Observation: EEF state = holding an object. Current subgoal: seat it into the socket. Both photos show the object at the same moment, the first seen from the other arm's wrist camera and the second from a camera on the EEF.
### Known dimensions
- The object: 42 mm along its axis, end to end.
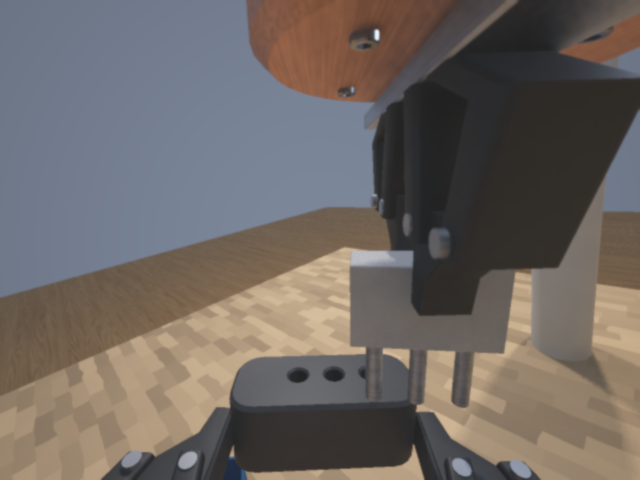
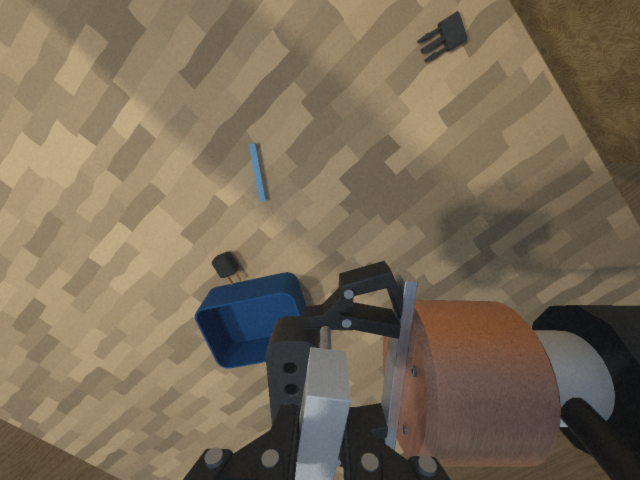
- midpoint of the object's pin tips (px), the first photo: [415, 398]
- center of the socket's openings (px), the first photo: [333, 373]
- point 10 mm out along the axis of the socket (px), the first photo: [334, 347]
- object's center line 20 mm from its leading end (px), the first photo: [419, 337]
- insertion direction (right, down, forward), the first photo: [0.00, 0.97, 0.24]
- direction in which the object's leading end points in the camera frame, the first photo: [0.03, 0.97, 0.25]
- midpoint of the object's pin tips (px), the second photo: [321, 353]
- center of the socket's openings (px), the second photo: [291, 390]
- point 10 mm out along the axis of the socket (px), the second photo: [289, 407]
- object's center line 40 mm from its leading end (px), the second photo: [320, 438]
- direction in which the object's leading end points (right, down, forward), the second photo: [0.02, -0.30, 0.95]
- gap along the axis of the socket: 2.8 mm
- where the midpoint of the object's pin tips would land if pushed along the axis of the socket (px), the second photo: [321, 349]
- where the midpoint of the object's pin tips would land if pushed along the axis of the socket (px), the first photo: [415, 406]
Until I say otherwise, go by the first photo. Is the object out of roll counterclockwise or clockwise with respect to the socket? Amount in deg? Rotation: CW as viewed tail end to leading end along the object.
clockwise, 10°
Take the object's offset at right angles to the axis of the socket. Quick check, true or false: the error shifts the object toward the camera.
True
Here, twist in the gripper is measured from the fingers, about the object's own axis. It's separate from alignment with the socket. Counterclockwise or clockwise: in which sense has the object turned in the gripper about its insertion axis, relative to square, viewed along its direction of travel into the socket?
Clockwise
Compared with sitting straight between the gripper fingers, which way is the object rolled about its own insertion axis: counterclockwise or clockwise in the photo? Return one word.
clockwise
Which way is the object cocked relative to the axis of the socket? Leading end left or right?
right
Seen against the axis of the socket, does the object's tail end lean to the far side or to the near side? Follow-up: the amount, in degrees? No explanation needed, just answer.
near side, 1°
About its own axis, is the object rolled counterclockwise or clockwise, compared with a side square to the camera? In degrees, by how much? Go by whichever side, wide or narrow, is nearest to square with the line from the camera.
counterclockwise, 13°
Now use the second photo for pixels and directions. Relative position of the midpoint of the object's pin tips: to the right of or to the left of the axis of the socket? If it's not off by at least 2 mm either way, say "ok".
right
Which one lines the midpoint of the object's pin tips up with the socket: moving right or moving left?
left
